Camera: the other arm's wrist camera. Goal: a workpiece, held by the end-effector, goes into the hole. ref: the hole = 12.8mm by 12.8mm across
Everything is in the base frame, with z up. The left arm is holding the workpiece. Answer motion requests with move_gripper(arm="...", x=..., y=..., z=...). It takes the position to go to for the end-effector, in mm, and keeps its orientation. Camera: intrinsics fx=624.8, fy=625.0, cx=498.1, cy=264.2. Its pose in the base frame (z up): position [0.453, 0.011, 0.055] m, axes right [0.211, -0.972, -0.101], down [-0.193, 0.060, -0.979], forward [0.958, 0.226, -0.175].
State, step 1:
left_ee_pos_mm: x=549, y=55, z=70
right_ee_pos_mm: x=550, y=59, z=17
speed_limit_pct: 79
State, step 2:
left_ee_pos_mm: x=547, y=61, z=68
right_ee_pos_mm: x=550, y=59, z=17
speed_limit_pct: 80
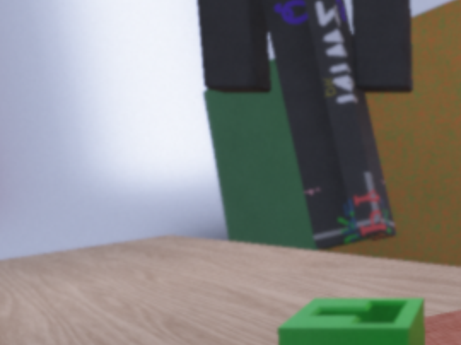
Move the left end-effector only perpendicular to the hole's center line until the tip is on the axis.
move_gripper(arm="left", x=545, y=60, z=68)

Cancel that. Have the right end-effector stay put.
move_gripper(arm="right", x=550, y=59, z=17)

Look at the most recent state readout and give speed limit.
80%
